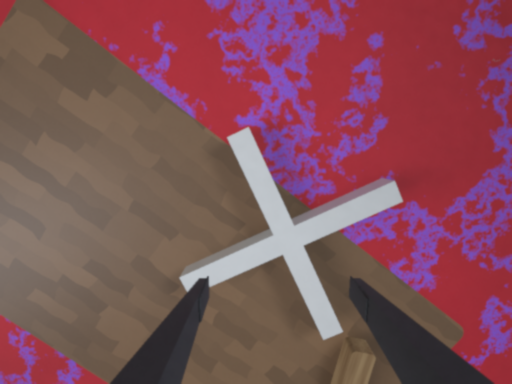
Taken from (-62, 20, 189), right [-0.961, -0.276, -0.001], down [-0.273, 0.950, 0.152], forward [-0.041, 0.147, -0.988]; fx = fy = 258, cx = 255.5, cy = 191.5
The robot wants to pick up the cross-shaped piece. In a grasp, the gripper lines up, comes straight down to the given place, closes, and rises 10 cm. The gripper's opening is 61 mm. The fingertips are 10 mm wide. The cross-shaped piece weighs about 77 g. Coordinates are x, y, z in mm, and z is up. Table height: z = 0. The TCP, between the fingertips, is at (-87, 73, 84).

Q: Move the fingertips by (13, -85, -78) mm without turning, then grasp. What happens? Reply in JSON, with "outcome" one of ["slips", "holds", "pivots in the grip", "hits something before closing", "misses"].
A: {"outcome": "misses"}
